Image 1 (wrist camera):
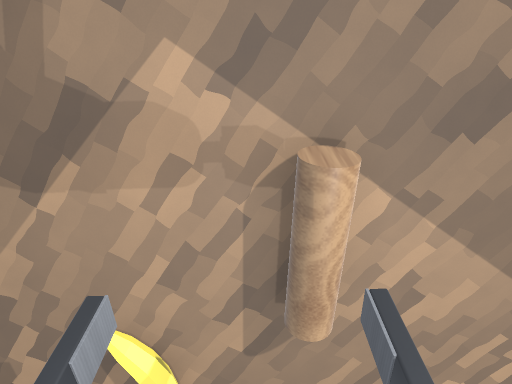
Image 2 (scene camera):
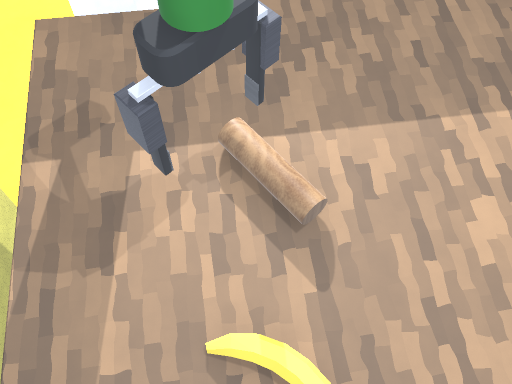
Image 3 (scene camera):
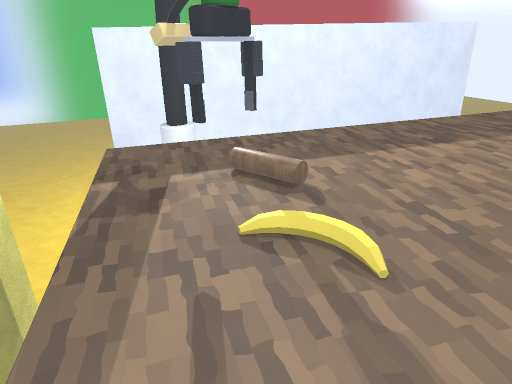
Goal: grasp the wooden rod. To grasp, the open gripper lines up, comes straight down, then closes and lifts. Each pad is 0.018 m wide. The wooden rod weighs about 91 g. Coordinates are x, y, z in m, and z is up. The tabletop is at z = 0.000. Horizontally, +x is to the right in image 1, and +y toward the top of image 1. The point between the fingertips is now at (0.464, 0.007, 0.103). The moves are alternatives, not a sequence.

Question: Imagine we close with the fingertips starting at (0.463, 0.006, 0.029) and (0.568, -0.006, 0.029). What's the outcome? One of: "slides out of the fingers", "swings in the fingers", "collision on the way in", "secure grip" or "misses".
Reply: slides out of the fingers

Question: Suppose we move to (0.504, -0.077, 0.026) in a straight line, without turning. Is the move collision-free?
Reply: Yes

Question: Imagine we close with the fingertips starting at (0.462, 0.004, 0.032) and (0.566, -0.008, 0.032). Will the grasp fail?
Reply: Yes

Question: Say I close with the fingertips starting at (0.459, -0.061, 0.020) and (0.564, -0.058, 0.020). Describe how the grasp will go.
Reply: It's held firmly, and lifts cleanly.

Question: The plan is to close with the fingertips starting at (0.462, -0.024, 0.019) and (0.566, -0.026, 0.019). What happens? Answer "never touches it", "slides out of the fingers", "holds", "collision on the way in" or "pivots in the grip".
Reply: holds

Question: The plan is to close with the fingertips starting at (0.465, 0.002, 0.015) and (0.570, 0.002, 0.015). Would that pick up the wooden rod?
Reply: Yes.

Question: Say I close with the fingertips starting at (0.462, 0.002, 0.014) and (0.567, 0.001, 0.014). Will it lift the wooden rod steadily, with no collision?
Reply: Yes.

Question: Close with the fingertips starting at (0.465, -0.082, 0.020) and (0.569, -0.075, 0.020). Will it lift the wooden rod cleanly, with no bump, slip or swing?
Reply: Yes.

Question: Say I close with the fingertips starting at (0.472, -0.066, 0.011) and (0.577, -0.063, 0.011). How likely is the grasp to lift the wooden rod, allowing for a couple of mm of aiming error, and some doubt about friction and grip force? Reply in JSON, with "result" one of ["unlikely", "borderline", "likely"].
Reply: {"result": "likely"}
